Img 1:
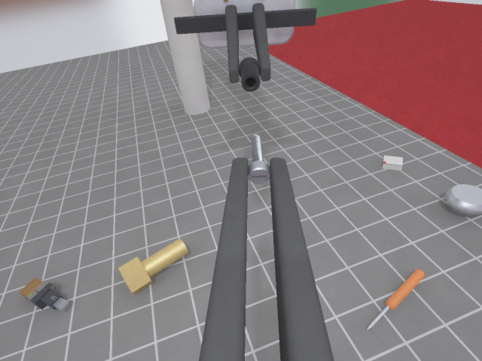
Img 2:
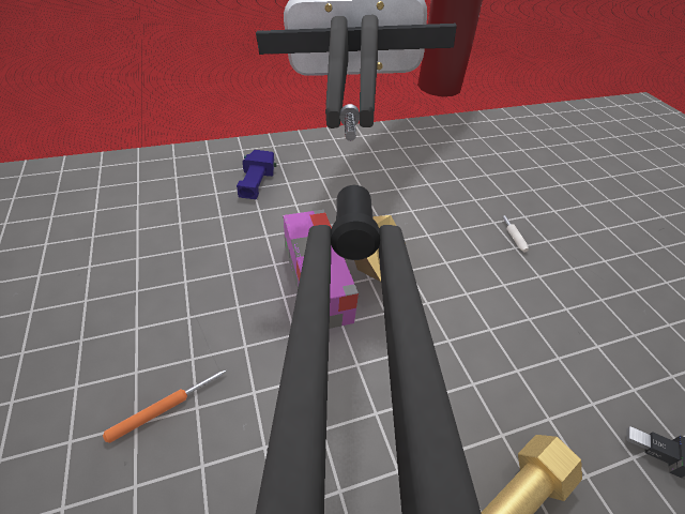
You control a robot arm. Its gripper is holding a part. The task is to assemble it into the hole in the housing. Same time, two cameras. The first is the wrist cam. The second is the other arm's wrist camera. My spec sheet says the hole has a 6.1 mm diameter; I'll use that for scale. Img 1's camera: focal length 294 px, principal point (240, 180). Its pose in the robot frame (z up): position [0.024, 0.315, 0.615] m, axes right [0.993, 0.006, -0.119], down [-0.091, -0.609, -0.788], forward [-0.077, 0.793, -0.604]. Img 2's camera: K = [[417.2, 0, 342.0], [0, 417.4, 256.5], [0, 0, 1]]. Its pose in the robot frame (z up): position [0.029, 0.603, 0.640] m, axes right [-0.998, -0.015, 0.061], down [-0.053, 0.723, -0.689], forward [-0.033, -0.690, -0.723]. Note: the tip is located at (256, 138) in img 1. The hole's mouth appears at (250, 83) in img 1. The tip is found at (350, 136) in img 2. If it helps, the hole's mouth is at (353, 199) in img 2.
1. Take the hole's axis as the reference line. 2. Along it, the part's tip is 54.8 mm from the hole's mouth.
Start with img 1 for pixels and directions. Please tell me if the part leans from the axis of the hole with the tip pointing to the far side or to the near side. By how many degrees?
Near side, 1 deg

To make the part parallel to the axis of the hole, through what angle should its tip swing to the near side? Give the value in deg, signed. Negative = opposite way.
-1

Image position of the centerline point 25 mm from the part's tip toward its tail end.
(259, 173)

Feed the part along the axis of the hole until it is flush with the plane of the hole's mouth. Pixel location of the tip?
(251, 86)

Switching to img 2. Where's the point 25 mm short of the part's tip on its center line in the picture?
(349, 115)

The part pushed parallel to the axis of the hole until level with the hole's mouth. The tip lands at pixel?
(352, 205)

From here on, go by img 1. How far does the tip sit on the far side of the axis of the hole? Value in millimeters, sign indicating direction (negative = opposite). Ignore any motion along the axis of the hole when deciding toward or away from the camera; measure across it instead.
2.3

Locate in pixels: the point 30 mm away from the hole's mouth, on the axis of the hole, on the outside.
(253, 108)

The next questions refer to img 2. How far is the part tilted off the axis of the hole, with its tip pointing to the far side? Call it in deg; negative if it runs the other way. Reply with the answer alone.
-1
